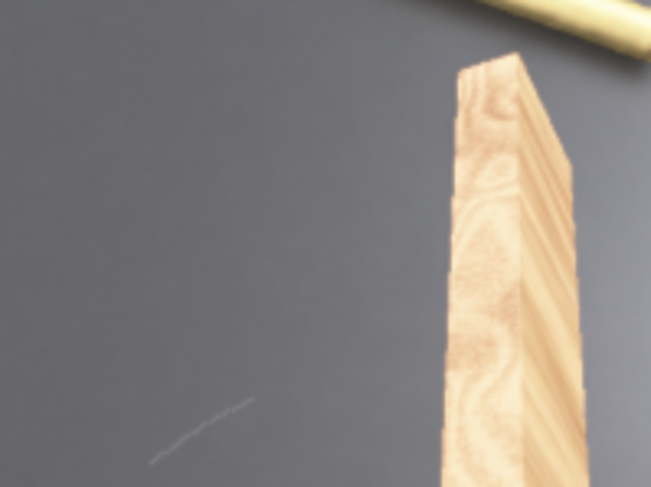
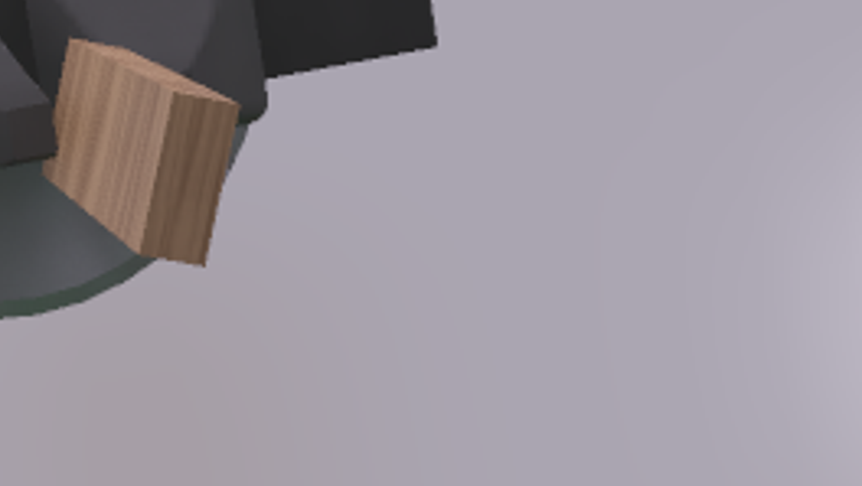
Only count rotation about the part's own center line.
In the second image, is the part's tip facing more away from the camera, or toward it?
toward
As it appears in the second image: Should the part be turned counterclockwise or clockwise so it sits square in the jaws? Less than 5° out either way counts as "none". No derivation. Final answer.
counterclockwise
